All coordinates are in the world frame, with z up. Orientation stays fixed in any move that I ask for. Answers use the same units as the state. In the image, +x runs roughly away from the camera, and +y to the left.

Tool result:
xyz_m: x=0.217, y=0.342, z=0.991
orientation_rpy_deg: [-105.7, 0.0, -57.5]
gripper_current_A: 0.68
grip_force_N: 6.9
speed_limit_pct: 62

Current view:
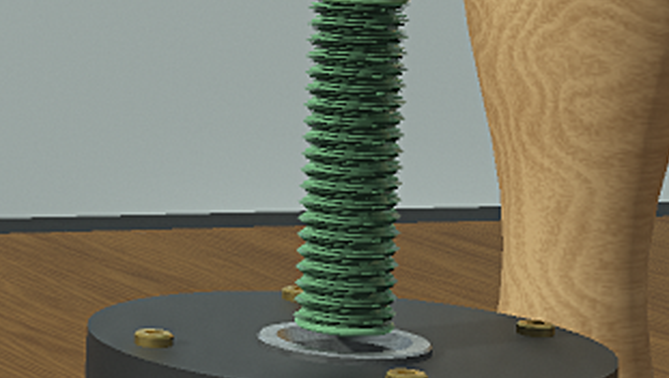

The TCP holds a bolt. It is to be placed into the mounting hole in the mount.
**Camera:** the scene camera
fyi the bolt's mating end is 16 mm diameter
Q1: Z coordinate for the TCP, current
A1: 0.991 m
